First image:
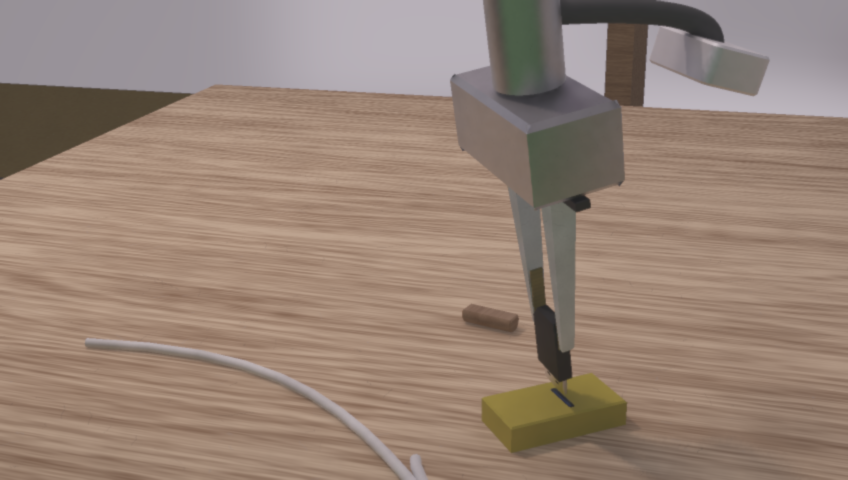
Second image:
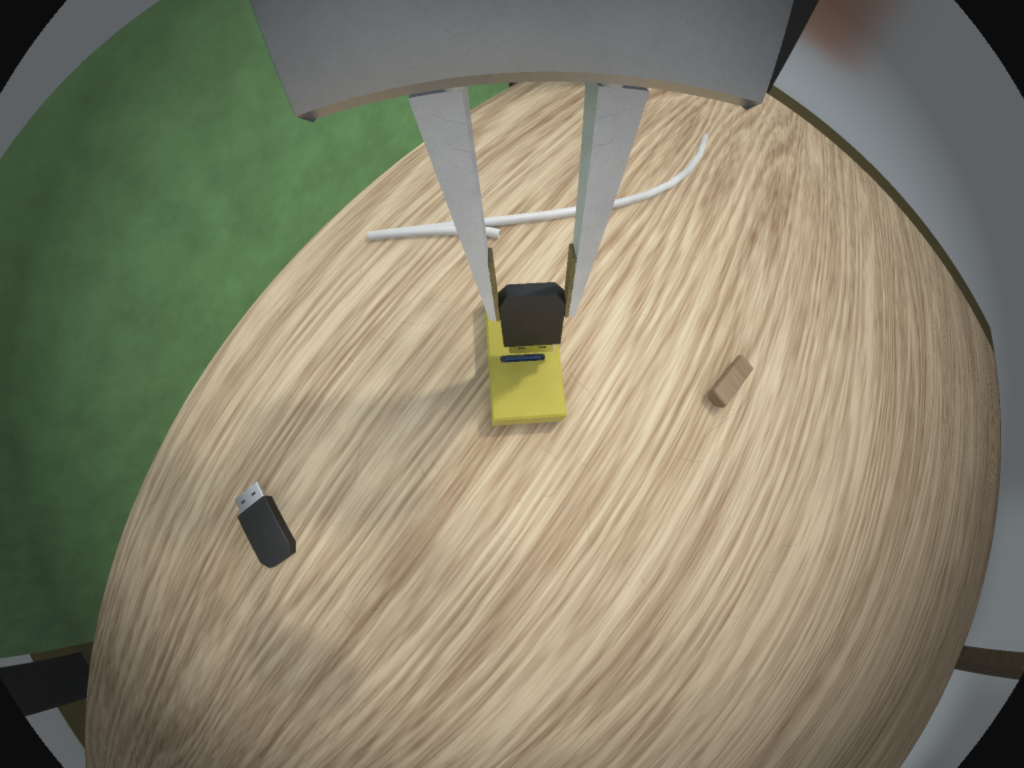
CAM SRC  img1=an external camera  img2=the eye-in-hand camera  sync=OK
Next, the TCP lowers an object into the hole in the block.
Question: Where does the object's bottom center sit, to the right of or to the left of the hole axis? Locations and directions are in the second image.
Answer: right
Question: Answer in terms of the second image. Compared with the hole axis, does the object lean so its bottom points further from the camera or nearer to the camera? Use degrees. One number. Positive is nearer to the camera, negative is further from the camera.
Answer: 8
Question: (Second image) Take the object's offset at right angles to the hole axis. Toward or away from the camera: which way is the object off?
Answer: Away from the camera
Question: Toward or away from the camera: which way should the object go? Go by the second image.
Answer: Toward the camera
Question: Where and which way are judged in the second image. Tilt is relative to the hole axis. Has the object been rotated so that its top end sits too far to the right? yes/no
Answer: no
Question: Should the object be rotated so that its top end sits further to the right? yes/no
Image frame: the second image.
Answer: yes
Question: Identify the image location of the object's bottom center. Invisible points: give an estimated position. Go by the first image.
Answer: (556, 383)
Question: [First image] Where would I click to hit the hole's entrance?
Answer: (562, 397)
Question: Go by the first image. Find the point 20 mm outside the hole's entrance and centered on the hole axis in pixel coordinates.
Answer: (563, 369)
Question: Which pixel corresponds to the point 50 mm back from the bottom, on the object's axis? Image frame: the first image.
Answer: (550, 318)
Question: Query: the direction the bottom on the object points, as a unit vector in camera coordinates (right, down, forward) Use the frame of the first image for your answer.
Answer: [0.14, 0.87, 0.47]
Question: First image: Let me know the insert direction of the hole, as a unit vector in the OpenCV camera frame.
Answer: [0.02, 0.93, 0.36]
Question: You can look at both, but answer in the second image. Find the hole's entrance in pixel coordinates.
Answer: (522, 357)
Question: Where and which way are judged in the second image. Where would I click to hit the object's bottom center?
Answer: (531, 349)
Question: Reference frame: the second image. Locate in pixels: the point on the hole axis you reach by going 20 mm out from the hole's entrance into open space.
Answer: (525, 344)
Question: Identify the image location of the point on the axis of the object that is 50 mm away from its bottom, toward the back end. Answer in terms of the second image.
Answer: (531, 293)
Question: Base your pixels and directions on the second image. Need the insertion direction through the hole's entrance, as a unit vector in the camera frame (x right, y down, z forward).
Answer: [-0.03, 0.27, 0.96]
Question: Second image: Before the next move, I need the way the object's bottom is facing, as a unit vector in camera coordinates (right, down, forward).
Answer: [0.05, 0.42, 0.91]
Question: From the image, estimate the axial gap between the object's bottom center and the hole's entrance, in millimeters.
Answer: 8 mm
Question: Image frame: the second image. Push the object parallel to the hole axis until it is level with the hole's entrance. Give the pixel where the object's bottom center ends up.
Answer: (530, 354)
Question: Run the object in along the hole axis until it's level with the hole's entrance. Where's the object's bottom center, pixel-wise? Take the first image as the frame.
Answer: (556, 394)
